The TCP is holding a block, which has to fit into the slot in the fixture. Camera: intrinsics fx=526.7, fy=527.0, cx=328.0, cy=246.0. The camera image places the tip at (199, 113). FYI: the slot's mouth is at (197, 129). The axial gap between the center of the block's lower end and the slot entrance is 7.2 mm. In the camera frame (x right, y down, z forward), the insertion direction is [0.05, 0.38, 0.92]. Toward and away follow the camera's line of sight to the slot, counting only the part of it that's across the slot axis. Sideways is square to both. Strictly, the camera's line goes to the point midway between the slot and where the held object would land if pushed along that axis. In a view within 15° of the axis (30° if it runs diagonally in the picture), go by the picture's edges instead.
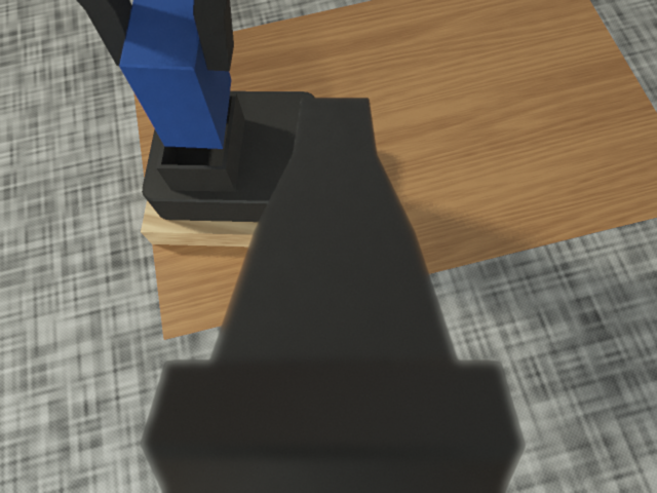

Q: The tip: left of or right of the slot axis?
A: Right
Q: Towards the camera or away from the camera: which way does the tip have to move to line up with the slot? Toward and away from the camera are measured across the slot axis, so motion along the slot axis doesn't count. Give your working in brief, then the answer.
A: Tip at (199, 113), slot at (197, 129)
Gap along the axis ≈ 7.2 mm
Pushed straight in, it lands at (203, 122)
Its miss has a component of 4.7 px away from the camera
Scale that way ≈ 1.66 px/mm
Offset = 4.7 / 1.66 = 2.8 mm
Answer: Towards
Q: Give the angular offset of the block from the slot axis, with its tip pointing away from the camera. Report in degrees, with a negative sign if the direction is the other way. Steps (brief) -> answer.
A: If it were straight, the block would be seen about 40° from end-on
It's seen about 35° from end-on
Its top leans 40 - 35 = 5° towards the camera, so its tip points away from the camera
Answer: 5
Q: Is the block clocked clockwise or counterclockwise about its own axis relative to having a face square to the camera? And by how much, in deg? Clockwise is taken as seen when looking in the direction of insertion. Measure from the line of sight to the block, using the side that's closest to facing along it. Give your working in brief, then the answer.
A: Across its tip, its midline runs from (172, 111) to (226, 114)
Square to the camera, that would run from (173, 122) to (224, 104)
So it's rolled about 26° clockwise
Answer: 26° clockwise
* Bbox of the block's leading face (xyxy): [166, 79, 230, 148]
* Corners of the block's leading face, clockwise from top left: (177, 79), (230, 82), (221, 148), (166, 145)
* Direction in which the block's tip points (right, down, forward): [-0.01, 0.32, 0.95]
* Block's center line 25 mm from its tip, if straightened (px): (183, 78)
